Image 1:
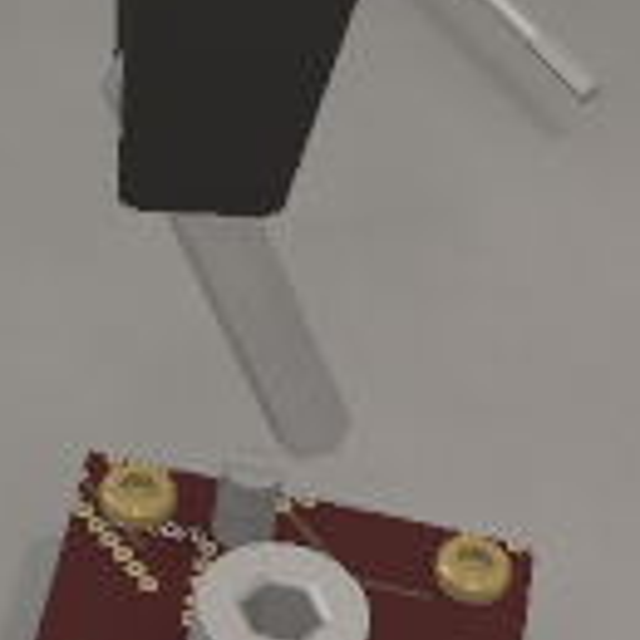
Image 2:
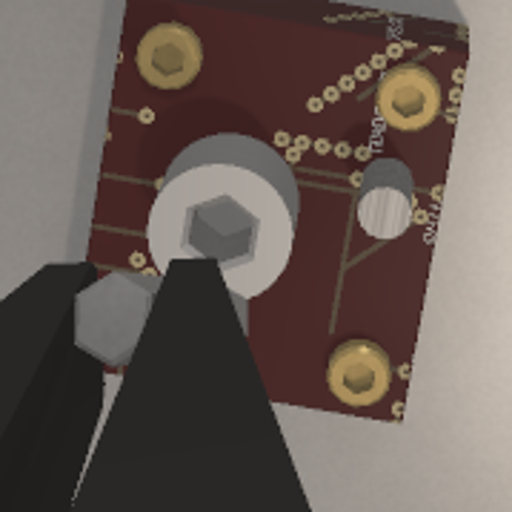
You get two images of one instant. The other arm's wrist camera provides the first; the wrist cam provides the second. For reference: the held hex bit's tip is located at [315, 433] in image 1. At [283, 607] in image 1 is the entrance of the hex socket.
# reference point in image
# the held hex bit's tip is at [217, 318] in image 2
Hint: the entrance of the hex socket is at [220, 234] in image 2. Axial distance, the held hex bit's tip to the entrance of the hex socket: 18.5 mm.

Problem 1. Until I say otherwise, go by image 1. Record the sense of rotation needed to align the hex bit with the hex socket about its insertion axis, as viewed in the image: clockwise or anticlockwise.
clockwise

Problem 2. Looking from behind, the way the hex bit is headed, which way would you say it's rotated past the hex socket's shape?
Counterclockwise.

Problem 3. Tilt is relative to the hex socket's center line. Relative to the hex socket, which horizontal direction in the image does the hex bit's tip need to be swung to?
Left

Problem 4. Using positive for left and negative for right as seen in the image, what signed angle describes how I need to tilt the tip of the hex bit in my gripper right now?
24°

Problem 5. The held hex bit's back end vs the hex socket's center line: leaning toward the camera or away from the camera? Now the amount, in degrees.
Toward, 9°

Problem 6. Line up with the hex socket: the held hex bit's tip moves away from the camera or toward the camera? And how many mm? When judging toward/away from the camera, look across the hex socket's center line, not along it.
Toward, 2 mm

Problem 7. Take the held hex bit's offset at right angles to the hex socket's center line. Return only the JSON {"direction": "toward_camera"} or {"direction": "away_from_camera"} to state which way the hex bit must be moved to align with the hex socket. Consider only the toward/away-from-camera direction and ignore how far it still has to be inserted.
{"direction": "toward_camera"}
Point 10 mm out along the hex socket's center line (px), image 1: [300, 525]
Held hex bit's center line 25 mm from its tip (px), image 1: [213, 218]
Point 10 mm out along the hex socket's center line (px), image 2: [207, 277]
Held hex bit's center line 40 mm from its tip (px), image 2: [113, 318]
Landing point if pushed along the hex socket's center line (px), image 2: [239, 234]
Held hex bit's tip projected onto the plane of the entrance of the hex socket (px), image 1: [282, 589]

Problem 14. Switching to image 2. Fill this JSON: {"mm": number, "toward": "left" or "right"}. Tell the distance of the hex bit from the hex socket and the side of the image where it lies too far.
{"mm": 2, "toward": "right"}
